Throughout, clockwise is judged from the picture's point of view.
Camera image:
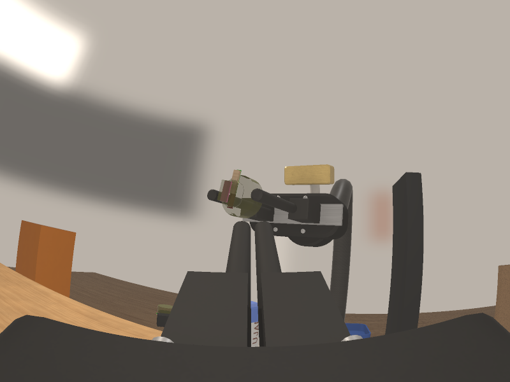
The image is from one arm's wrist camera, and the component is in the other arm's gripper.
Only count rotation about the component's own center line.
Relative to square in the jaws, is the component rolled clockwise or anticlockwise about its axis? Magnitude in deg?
8° clockwise

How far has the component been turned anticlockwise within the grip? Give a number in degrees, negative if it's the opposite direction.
-8
